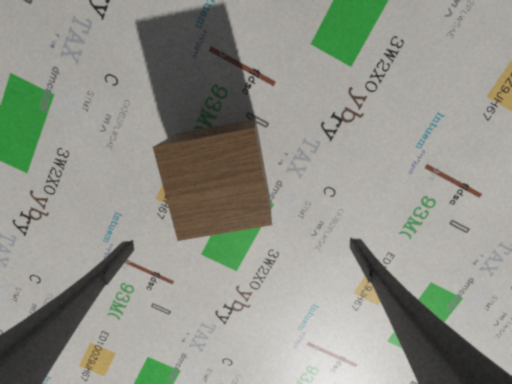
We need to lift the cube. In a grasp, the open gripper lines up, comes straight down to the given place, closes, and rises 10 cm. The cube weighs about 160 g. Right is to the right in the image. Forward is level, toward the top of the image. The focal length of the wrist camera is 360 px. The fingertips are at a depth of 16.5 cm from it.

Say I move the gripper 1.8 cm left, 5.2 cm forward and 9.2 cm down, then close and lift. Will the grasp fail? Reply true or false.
true

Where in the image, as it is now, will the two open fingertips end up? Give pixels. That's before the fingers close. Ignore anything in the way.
(146, 115) and (295, 112)

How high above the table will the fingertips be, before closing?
4.0 cm
